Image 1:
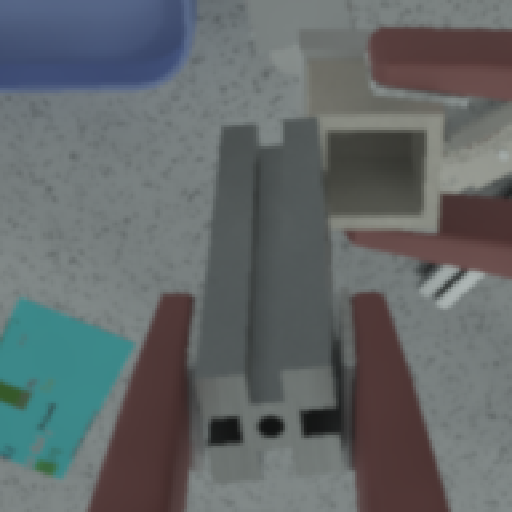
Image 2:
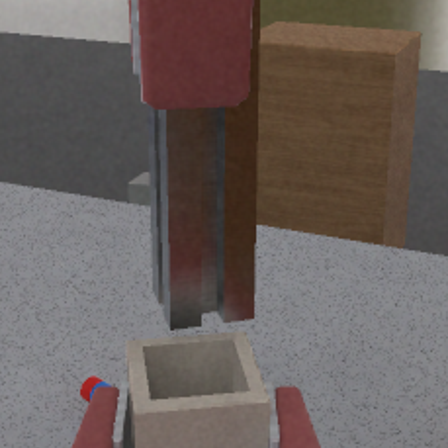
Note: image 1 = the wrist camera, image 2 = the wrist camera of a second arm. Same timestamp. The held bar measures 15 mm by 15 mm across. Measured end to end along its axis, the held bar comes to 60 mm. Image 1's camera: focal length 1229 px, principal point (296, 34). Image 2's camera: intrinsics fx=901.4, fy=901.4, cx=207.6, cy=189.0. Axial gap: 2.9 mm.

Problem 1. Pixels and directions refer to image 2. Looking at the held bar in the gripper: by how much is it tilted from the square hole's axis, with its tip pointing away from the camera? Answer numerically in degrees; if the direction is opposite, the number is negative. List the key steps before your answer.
Tip at (201, 304)
30 mm back along its center line: (201, 146)
If it were straight, that would be at (201, 146)
The difference has a component of 0.0 px closer to the camera
At about 1.95 px/mm, that's 0.0 / 1.95 = 0.0 mm
Its back end leans asin(0.0 / 30) = 0° that way
So: 0

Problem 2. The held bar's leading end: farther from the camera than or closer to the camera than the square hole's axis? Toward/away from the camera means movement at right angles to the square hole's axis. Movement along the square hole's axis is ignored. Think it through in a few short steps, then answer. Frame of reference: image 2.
Image 2: tip at (201, 304), square hole at (194, 367)
Image 1: tip at (275, 163), square hole at (375, 174)
Let g be the gap along the axis, d the offset away from image 2's camera, and s the offset to the right in image 2
s ≈ 1.4 mm
In image 2 it looks 11.3 mm out along the axis: 0.84 g + 0.55 d = 11.3
In image 1 it looks -15.2 mm across the axis (right is positive): -0.96 d + 0.27 s = -15.2
Solving: g = 2.8 mm, d = 16.2 mm
So: Farther

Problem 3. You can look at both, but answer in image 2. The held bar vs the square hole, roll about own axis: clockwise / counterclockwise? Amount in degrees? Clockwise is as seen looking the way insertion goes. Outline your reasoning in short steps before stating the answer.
Across its tip, its midline runs from (161, 309) to (241, 298)
Matched to the square hole, that would run from (160, 307) to (242, 301)
So it's rolled about 7° counterclockwise
So: Counterclockwise, 7°

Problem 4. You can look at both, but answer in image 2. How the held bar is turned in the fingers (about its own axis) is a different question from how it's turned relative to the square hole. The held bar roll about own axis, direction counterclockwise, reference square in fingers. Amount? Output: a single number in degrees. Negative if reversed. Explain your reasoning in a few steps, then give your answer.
Across its tip, its midline runs from (161, 309) to (241, 298)
Square in the fingers, that would run from (160, 307) to (242, 301)
So it's rolled about 7° counterclockwise
So: 7
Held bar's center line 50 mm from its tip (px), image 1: (272, 369)
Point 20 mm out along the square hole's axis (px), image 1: (384, 242)
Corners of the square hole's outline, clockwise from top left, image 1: (326, 130), (427, 130), (422, 216), (325, 216)
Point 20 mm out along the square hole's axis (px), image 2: (193, 258)
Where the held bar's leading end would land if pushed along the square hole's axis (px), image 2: (202, 318)
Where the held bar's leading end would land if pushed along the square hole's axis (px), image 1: (275, 154)
